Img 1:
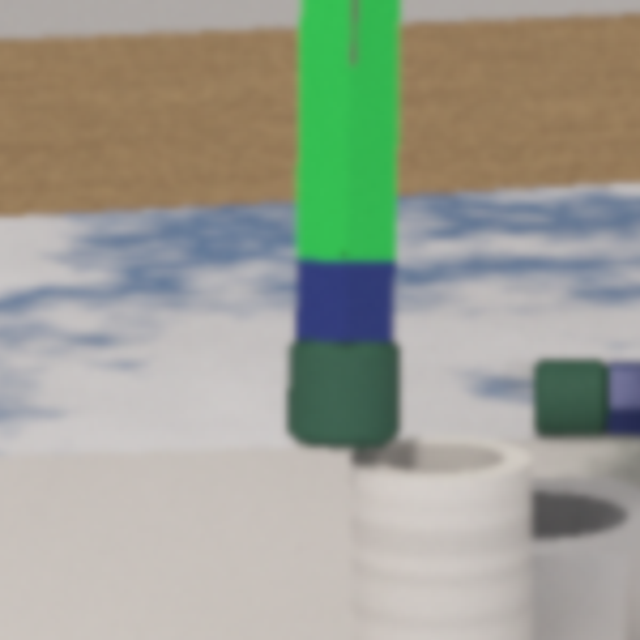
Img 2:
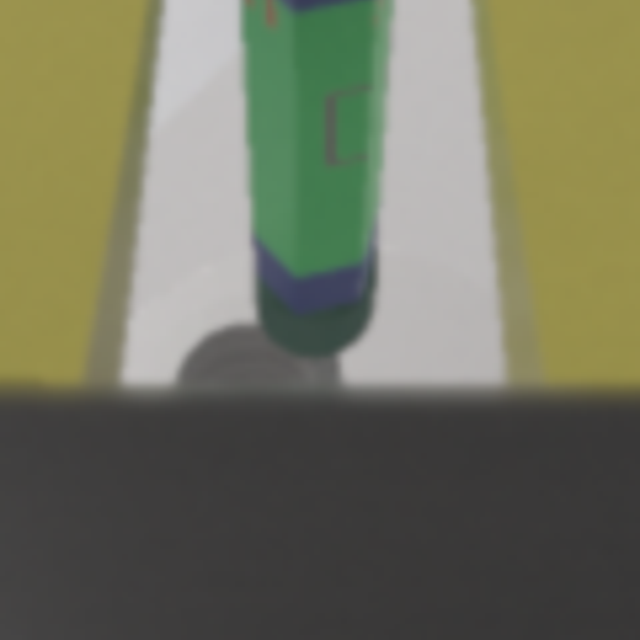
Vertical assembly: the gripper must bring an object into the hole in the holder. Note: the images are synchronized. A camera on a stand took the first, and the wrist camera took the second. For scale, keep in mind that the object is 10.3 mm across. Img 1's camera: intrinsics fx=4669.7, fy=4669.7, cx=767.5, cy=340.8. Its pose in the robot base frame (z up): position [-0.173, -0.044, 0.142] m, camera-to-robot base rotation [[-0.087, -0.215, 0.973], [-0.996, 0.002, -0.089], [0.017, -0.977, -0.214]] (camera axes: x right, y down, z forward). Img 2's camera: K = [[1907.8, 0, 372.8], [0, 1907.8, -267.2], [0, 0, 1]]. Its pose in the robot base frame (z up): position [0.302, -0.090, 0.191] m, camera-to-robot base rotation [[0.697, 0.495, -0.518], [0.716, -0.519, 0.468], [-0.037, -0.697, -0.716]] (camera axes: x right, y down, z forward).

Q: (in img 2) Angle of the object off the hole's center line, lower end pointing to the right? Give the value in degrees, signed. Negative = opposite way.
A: -3

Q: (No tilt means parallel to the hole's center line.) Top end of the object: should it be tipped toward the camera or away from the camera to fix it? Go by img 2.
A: away

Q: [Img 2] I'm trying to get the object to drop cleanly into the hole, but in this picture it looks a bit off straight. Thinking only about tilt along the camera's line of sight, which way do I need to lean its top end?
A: Away from the camera

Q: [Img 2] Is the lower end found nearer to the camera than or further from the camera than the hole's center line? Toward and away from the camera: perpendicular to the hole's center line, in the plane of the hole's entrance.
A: further

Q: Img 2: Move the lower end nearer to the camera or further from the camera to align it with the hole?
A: nearer
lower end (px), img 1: (343, 443)
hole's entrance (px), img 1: (441, 457)
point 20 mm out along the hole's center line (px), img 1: (441, 241)
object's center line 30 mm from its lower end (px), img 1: (348, 112)
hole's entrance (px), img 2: (243, 387)
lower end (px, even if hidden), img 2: (315, 303)
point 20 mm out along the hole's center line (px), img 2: (220, 267)
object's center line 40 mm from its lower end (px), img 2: (317, 70)
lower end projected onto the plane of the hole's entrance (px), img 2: (316, 311)
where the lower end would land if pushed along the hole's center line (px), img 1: (343, 459)
